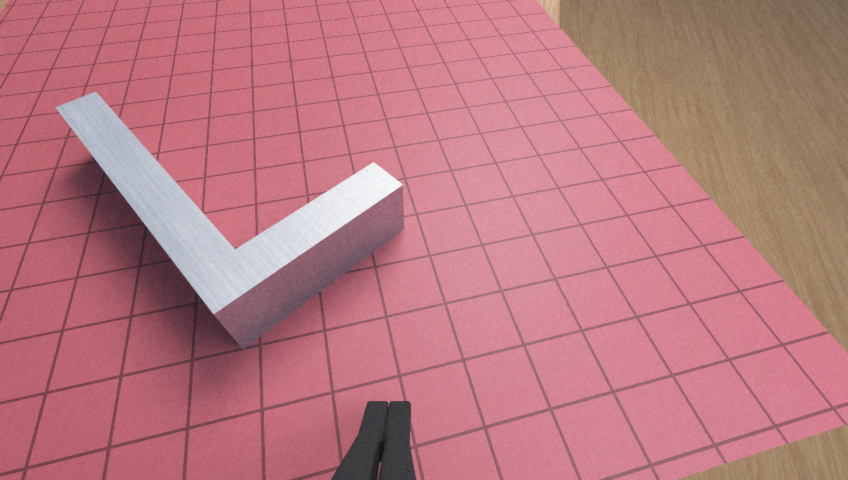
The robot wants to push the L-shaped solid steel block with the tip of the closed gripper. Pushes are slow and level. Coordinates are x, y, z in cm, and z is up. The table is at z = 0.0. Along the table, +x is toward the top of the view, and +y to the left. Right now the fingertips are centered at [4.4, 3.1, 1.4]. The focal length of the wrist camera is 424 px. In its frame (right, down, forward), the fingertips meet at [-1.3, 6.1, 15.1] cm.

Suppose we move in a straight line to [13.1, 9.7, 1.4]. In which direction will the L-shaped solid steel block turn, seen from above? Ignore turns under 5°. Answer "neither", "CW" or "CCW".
CCW
